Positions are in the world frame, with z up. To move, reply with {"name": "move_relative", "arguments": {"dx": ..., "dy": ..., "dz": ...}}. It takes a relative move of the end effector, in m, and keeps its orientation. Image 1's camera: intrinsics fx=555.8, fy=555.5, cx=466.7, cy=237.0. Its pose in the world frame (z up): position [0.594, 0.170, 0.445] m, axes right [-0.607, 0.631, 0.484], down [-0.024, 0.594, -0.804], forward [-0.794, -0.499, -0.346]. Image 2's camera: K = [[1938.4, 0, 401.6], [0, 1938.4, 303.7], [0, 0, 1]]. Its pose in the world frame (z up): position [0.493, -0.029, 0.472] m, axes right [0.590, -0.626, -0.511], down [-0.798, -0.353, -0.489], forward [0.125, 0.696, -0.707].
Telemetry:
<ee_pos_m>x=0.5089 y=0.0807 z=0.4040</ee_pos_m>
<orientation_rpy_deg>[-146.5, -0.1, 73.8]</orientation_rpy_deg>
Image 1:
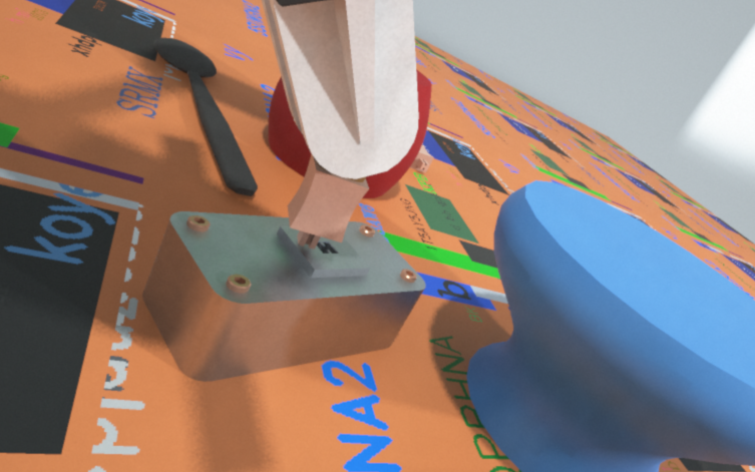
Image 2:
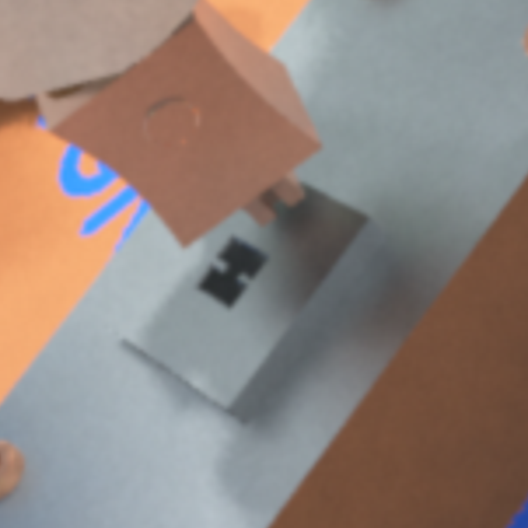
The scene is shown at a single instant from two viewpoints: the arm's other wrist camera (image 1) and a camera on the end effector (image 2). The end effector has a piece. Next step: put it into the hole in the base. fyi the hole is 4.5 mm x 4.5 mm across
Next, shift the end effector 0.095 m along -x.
{"name": "move_relative", "arguments": {"dx": -0.0950, "dy": 0.0000, "dz": 0.0000}}
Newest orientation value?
[-146.5, -0.1, 73.8]
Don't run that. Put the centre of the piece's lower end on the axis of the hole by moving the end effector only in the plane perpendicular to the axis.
{"name": "move_relative", "arguments": {"dx": -0.0065, "dy": 0.0002, "dz": 0.0000}}
